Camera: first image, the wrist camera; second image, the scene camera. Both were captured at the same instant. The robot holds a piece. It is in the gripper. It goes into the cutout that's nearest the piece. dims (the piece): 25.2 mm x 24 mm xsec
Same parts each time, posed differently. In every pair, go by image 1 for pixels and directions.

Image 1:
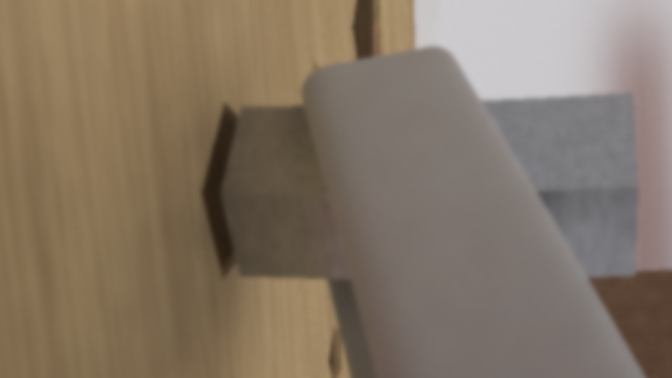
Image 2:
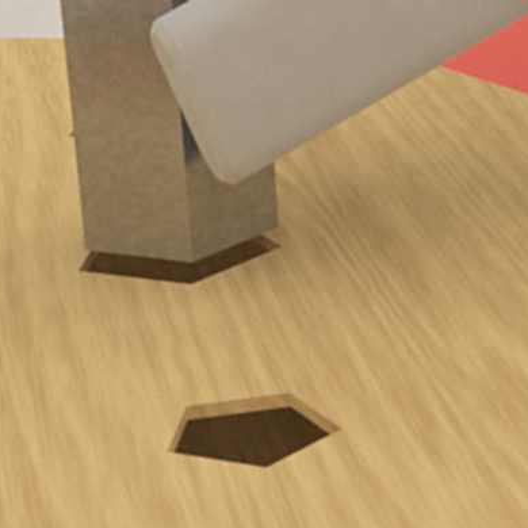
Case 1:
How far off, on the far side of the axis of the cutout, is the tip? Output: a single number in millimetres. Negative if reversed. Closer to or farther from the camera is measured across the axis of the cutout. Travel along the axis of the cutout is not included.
-0.4
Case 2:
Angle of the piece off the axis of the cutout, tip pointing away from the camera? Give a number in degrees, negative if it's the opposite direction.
0
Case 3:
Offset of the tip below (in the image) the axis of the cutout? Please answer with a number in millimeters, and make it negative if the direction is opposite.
0.1

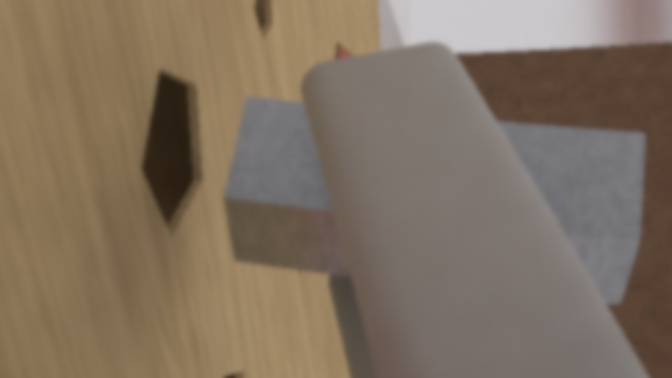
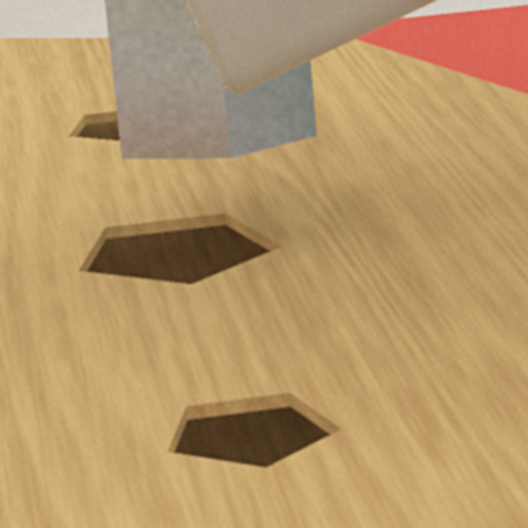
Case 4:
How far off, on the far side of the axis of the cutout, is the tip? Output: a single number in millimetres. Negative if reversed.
-5.1
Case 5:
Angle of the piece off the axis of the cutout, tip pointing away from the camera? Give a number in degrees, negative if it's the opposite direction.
-5
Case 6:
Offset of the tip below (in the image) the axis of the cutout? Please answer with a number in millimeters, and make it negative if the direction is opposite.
3.8

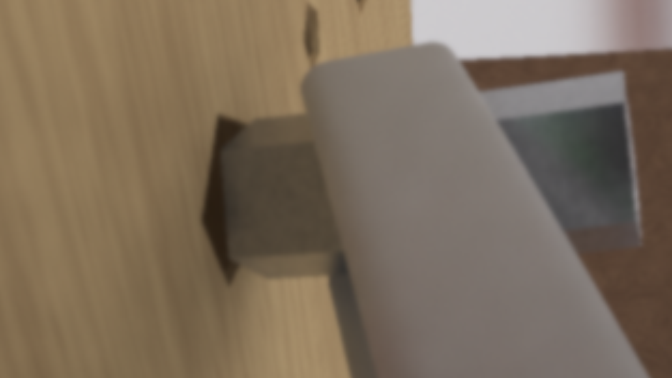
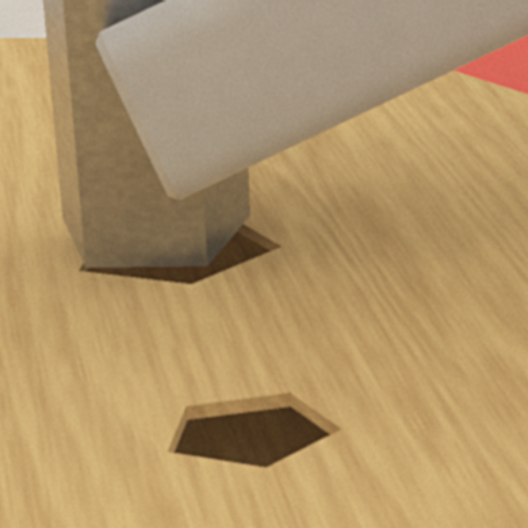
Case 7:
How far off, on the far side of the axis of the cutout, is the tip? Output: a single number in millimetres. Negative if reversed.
3.6
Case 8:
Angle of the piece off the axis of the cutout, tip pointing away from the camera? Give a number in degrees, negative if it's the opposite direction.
4
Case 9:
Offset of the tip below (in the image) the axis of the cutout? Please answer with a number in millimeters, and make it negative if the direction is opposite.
0.8

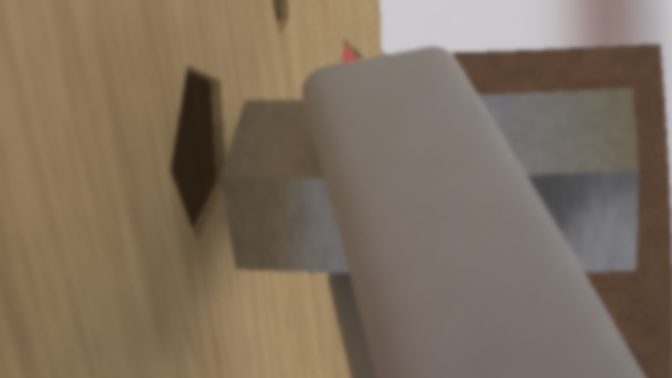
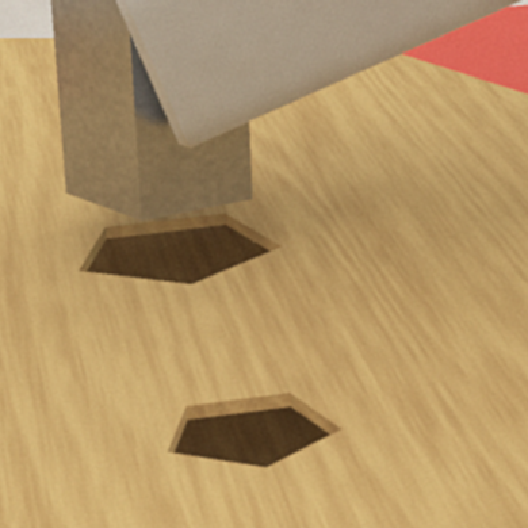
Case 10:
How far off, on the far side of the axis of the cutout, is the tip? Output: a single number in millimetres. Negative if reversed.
3.6
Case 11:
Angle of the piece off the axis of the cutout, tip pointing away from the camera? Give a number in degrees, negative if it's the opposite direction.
2
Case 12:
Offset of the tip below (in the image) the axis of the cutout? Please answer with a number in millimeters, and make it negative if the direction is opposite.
5.7
